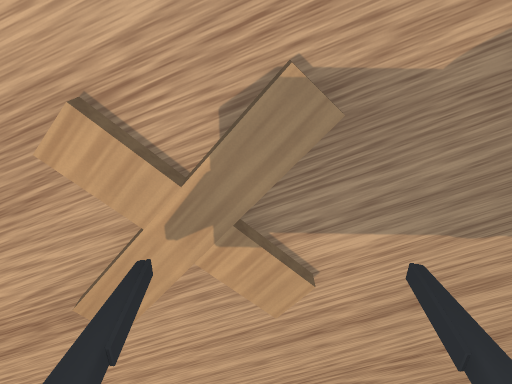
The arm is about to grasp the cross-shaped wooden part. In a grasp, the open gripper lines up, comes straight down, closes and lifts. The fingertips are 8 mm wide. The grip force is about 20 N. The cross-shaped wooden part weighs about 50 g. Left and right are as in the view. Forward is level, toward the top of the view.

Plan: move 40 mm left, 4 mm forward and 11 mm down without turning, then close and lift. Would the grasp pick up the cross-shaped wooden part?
No

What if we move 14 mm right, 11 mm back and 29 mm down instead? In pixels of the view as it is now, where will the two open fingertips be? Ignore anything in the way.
(200, 246) and (408, 249)

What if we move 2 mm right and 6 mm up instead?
(152, 275) and (416, 279)
